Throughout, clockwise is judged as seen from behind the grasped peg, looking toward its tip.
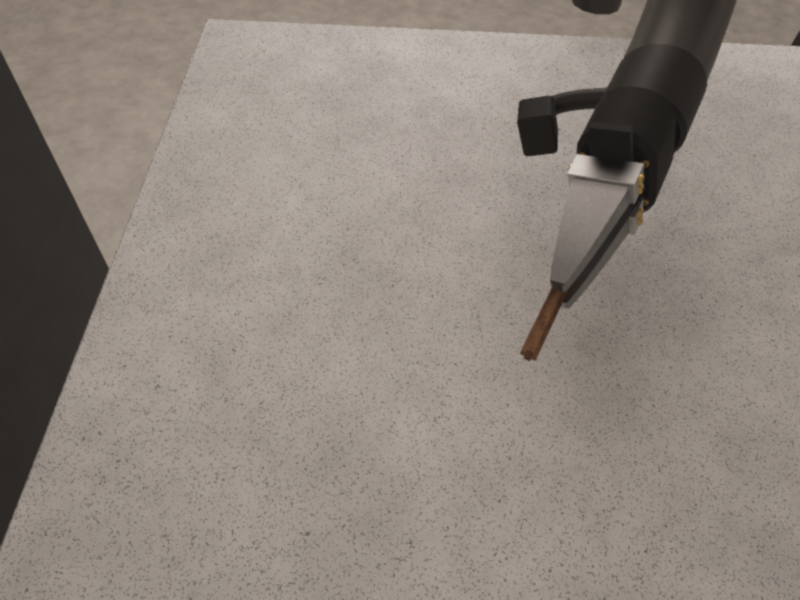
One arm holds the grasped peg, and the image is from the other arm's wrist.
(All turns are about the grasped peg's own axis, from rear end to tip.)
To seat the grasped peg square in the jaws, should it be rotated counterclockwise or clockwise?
clockwise

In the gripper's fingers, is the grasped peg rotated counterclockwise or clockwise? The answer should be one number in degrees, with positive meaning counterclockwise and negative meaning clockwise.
+17.1
